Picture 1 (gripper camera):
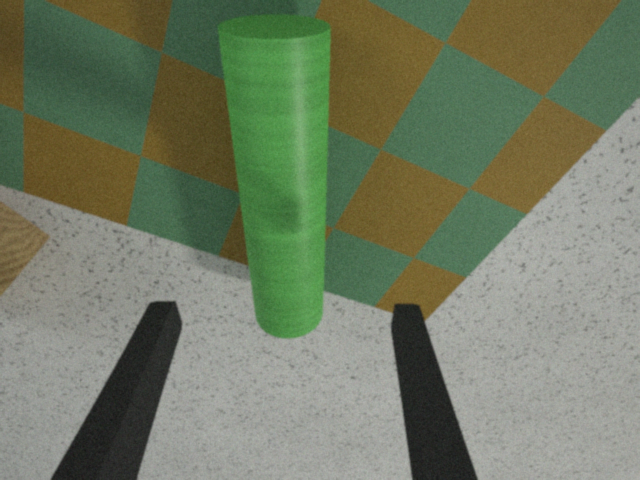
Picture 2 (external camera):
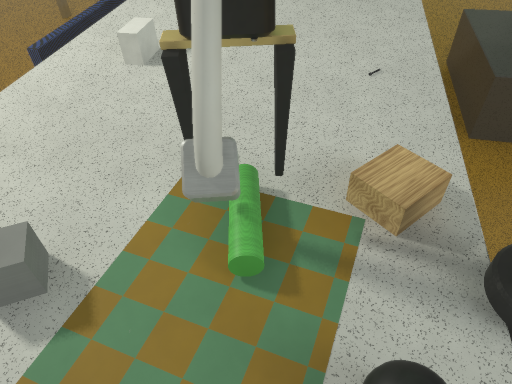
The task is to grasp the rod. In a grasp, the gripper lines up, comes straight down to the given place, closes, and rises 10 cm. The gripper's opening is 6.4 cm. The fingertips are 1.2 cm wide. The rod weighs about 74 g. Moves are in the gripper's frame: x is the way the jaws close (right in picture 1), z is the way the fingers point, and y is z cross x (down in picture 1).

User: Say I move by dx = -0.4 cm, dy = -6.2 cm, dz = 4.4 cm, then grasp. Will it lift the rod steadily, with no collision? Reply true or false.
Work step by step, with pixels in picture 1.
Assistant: Open fingertips: (164, 52) and (385, 54)
Their height above the table: 1.1 cm
Way in: clear.
The fingers overlap it by 1.9 cm from their tips.
Width at the pads: 2.9 cm
Once gripped, the pads press on it head-on.
Weight: about 74 g
Center of mass: (283, 203), 4.9 cm horizontally from the middle of where it's gripped
The pads can hold that.
Answer: true

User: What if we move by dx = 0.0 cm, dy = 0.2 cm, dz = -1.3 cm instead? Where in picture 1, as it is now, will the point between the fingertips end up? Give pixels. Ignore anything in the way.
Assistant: (282, 355)

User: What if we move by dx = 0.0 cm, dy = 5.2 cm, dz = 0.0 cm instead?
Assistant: (292, 404)
